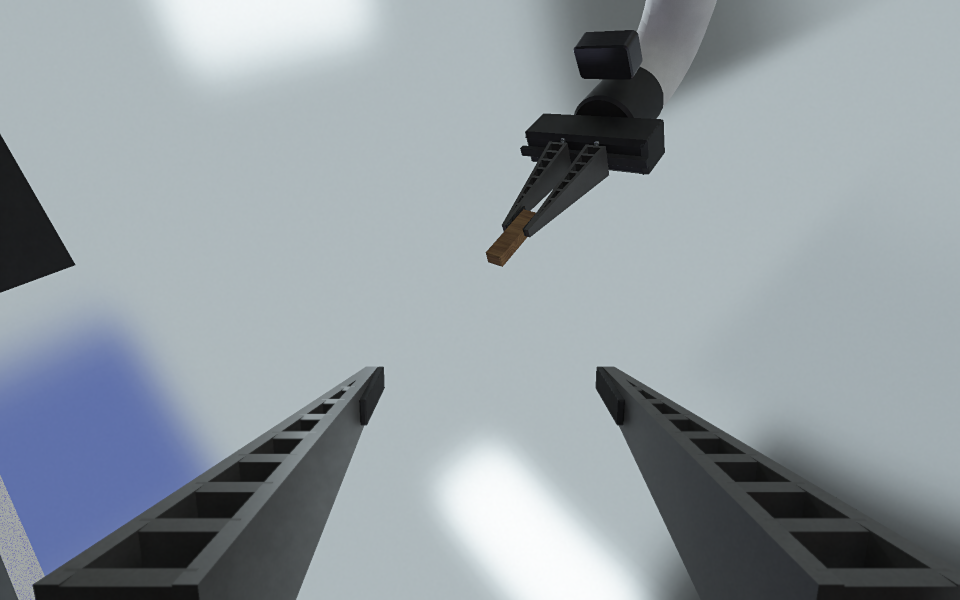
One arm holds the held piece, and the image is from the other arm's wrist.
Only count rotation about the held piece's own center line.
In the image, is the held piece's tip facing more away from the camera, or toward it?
Toward
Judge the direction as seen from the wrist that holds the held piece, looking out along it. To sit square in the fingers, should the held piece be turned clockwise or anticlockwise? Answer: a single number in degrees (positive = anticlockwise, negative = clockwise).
-4.7
